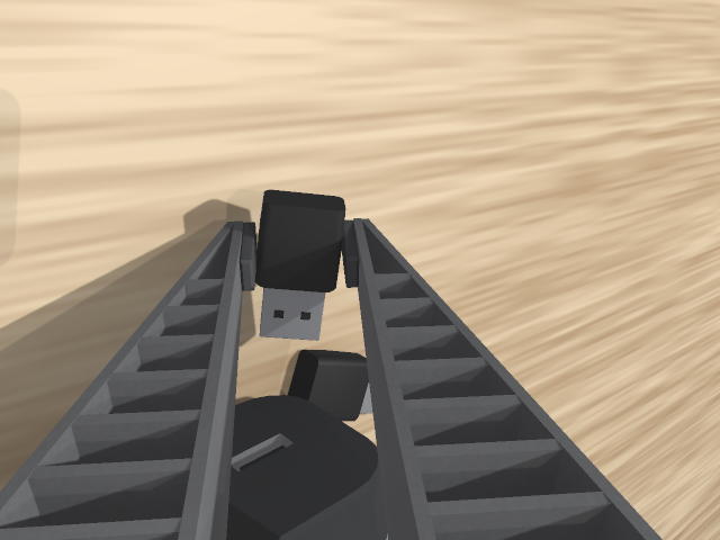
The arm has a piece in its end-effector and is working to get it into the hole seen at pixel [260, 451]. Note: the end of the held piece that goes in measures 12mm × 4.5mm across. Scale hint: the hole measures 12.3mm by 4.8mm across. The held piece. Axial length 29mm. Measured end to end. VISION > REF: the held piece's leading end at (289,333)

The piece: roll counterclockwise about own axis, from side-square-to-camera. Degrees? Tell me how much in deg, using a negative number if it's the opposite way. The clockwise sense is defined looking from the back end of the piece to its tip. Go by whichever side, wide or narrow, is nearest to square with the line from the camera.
4
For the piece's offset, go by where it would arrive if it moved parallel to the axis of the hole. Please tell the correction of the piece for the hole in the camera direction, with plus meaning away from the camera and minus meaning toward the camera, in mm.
-15 mm
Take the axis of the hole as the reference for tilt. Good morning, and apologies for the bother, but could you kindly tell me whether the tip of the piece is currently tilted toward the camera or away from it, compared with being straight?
Away
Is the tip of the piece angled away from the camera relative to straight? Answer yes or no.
yes
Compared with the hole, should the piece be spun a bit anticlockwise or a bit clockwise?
anticlockwise
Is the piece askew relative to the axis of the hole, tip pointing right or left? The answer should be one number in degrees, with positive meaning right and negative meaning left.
-11
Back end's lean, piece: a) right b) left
a
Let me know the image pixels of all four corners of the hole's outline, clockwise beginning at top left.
(225,460), (280,433), (294,443), (238,472)
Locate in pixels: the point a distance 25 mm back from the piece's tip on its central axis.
(302,220)
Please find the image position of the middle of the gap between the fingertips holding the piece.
(299,234)
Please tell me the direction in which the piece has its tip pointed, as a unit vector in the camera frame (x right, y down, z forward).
[-0.15, 0.89, 0.42]
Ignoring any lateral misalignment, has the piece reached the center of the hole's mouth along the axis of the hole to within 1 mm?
no
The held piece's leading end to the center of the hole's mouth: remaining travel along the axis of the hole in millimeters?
16 mm
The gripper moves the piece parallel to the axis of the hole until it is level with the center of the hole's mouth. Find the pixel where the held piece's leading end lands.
(297,402)
